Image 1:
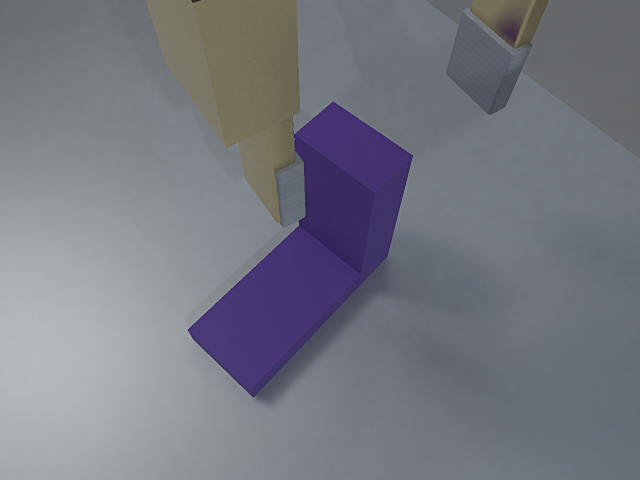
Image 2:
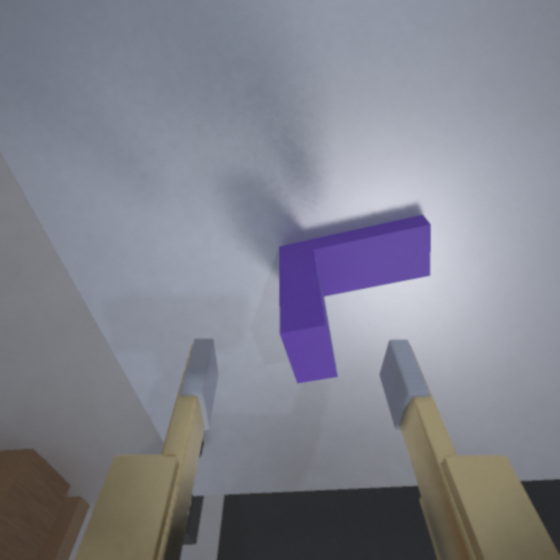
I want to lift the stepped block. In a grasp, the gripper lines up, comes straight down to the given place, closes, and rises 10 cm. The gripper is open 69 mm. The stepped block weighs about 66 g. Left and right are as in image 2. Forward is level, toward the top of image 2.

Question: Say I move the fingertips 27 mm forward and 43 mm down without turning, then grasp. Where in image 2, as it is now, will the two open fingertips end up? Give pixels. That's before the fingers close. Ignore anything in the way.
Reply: (222, 246) and (370, 248)

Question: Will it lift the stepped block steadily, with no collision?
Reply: No

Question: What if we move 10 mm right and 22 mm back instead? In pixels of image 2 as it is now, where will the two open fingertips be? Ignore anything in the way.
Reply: (243, 390) and (396, 390)

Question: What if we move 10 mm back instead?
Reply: (219, 372) and (379, 373)
